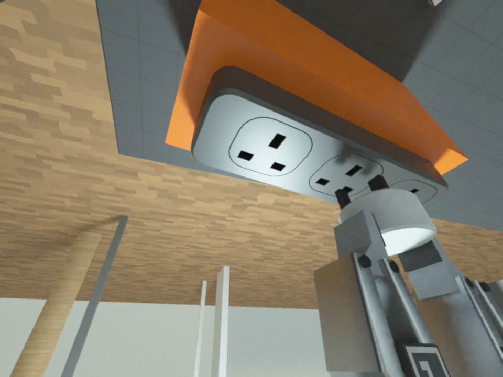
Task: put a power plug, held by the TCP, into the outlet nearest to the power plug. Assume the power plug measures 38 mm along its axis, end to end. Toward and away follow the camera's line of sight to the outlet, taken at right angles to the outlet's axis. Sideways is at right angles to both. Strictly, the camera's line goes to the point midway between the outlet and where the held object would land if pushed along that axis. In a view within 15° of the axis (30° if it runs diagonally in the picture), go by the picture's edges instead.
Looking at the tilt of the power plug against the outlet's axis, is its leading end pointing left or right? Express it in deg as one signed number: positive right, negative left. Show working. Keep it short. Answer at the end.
Leading end at (364, 185)
30 mm back along its center line: (385, 230)
If it were straight, that would be at (383, 230)
The difference has a component of 1.7 px right
At about 2.1 px/mm, that's 1.7 / 2.1 = 0.8 mm
Its tail end leans asin(0.8 / 30) = 2° that way, so its leading end points left
=> -2
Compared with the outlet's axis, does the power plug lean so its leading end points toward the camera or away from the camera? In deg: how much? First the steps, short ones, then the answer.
If it were straight, the power plug would be seen about 57° from end-on
It's seen about 60° from end-on
Its tail end leans 60 - 57 = 3° away from the camera, so its leading end points toward the camera
=> toward, 3 degrees
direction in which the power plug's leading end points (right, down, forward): [-0.08, -0.80, 0.59]
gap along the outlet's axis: 11.4 mm
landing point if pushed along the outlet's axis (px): (358, 172)
